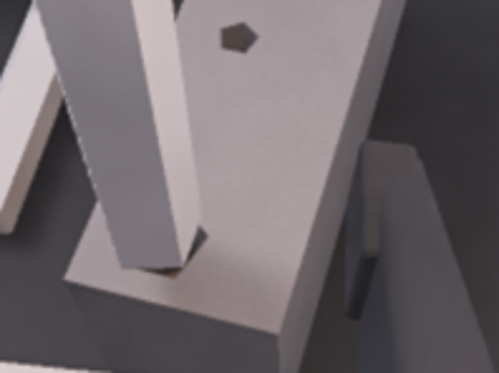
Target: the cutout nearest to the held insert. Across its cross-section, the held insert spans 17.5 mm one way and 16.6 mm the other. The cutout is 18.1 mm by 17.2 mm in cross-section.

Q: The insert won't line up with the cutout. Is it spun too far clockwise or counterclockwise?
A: It's spun 19° too far counterclockwise.
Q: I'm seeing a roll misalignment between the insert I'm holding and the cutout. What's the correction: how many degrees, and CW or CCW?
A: 19° CW
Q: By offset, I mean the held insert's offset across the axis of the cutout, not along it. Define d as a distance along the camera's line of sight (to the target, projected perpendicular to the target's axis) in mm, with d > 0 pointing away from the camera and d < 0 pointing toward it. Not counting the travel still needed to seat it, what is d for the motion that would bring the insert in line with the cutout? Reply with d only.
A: 6
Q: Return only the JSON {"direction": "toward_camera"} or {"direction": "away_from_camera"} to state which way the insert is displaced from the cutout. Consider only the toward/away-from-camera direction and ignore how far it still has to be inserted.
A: {"direction": "toward_camera"}
